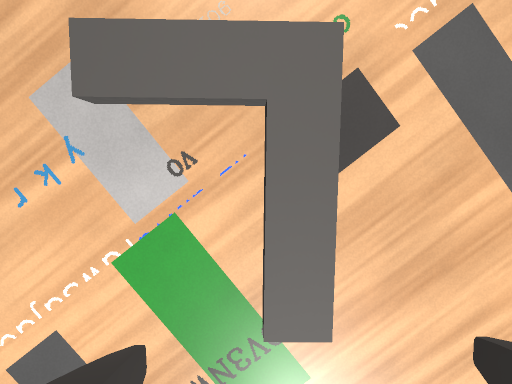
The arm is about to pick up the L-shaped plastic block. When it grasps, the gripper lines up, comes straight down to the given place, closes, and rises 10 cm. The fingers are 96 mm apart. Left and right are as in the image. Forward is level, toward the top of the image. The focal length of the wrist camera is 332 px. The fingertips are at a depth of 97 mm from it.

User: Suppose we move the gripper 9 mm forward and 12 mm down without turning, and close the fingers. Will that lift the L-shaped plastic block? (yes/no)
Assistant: yes

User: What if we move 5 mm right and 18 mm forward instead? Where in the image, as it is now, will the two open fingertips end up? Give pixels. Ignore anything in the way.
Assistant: (160, 297) and (493, 289)
